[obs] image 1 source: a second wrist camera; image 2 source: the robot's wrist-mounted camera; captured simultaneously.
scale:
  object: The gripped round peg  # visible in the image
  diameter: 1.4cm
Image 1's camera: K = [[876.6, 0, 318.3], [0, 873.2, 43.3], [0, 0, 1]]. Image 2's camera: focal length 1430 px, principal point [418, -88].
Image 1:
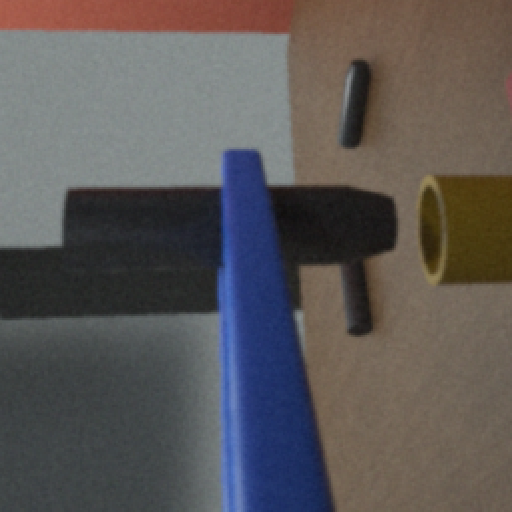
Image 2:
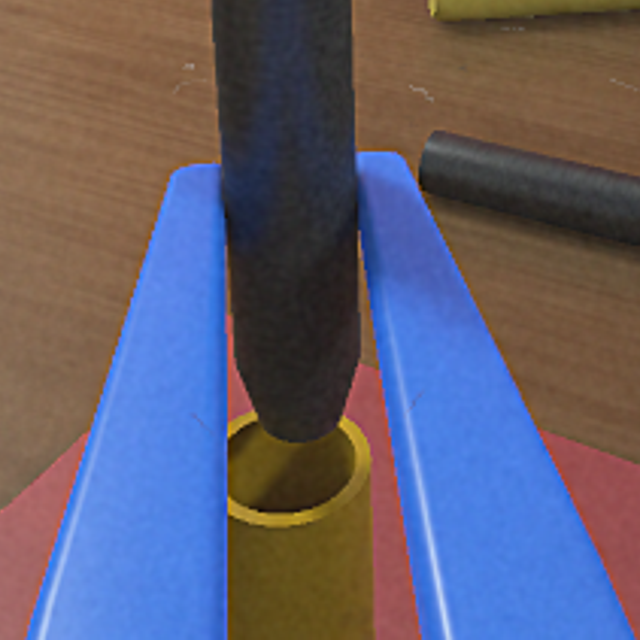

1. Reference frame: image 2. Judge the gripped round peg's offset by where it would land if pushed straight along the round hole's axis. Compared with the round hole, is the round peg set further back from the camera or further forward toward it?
Further forward
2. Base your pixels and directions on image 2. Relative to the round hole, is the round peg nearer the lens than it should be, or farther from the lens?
Nearer
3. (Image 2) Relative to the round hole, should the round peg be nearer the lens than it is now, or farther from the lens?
Farther
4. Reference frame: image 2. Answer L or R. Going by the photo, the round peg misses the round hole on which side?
R
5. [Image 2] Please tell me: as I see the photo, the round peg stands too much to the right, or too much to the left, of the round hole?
Too much to the right
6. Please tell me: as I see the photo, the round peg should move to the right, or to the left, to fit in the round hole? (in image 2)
To the left
